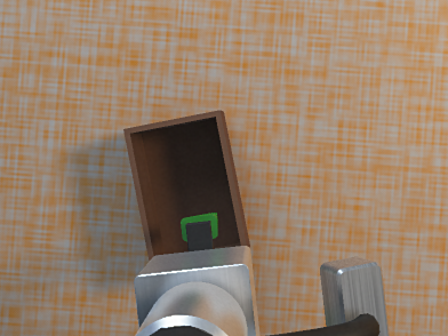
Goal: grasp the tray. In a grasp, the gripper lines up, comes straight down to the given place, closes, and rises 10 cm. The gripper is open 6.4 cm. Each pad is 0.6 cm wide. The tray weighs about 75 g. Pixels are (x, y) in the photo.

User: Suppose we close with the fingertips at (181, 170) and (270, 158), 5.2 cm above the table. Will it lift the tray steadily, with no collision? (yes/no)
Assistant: no
